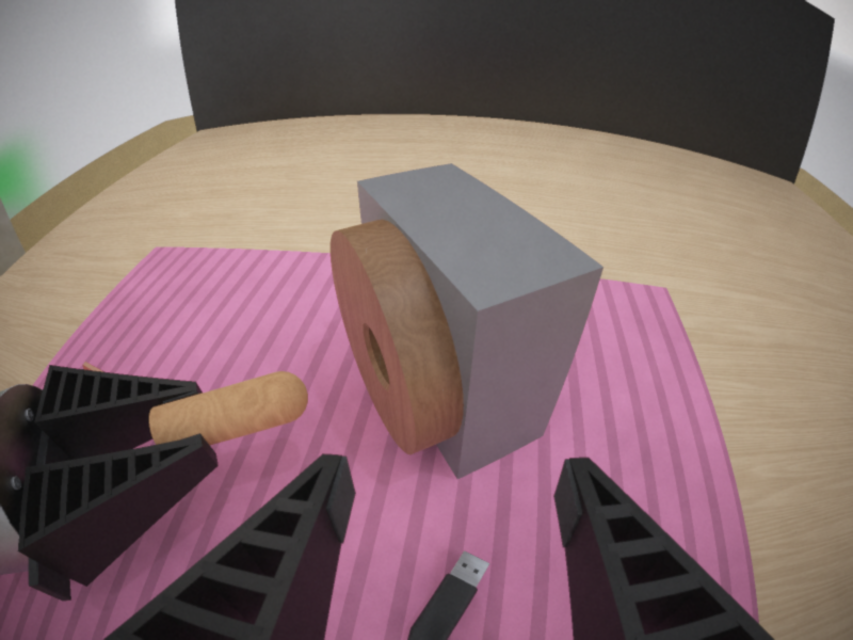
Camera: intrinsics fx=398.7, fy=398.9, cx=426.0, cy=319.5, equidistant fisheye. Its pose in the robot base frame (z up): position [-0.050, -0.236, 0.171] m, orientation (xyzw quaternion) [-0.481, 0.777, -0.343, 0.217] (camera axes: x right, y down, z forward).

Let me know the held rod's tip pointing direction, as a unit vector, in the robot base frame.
[-0.05, -1.00, 0.00]
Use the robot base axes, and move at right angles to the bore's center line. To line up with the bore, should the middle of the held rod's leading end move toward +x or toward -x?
+x
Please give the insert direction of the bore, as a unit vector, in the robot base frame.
[0.00, -1.00, 0.00]
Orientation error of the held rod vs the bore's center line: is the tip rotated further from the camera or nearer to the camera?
nearer
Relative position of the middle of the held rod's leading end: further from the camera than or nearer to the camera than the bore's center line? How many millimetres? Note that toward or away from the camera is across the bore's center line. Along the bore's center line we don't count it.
Unclear from this view: probably between 10 mm nearer and 1 mm further. A closer look or another angle would help.
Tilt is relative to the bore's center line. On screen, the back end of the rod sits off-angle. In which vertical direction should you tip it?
Down
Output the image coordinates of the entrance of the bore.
(375, 357)
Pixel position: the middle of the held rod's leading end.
(306, 390)
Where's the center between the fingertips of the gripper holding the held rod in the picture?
(206, 422)
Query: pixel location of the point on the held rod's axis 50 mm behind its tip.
(186, 424)
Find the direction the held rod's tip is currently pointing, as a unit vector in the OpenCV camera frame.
[0.92, -0.27, 0.29]
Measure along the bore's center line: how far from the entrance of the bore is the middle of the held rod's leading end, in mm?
30 mm
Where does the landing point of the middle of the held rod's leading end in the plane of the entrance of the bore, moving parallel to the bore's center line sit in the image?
(379, 364)
